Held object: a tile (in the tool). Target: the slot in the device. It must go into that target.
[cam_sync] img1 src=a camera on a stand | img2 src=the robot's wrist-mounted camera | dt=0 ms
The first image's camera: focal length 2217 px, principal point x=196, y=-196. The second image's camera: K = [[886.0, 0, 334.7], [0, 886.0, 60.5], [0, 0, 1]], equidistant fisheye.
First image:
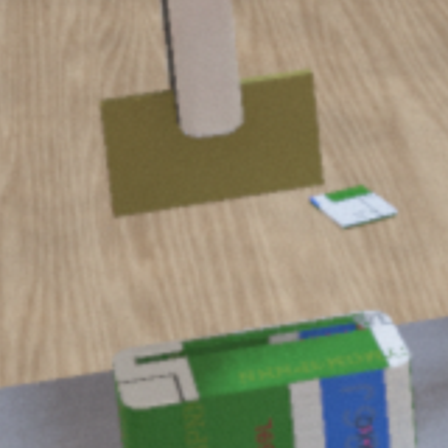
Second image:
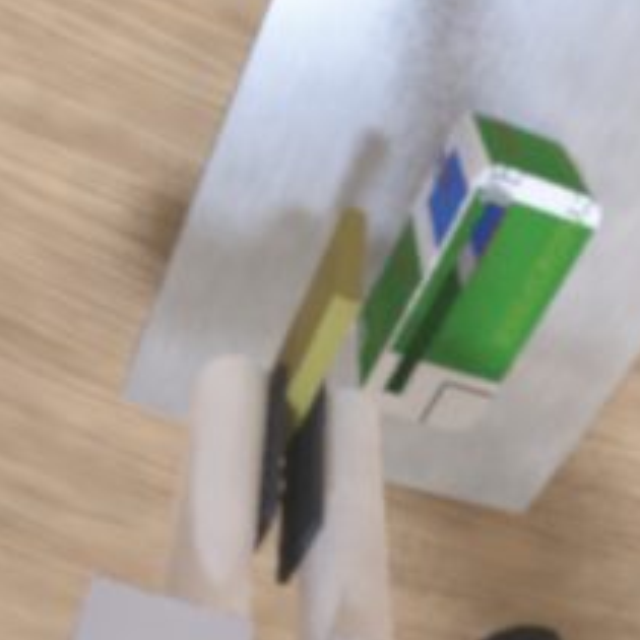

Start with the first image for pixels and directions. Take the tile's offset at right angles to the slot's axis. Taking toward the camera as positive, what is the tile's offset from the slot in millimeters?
-38.0 mm

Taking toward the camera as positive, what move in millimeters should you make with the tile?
38.0 mm

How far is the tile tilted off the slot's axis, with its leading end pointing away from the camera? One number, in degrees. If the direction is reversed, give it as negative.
-4

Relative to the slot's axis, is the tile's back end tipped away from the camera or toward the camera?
away

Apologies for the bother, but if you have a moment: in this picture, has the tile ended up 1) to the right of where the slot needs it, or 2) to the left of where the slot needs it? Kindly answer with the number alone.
2

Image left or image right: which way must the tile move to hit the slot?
Image right

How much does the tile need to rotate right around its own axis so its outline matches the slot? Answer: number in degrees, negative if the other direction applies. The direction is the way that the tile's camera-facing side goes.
-1
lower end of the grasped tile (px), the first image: x=218, y=199
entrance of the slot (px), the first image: x=247, y=342
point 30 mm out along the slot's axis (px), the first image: x=238, y=245
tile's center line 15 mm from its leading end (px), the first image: x=213, y=151
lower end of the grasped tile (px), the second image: x=302, y=325
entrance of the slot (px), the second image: x=441, y=307
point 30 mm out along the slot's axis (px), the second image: x=455, y=379
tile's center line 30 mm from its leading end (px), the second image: x=287, y=410
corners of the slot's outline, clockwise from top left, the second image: x=487, y=202, x=507, y=209, x=399, y=397, x=381, y=392
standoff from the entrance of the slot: 28.4 mm
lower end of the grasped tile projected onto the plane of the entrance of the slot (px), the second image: x=305, y=259
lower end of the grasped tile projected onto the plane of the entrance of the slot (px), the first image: x=227, y=286

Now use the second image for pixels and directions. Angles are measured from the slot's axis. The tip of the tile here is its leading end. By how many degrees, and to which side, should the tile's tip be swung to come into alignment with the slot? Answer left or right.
4 degrees, left

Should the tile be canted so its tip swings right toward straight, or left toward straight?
Left
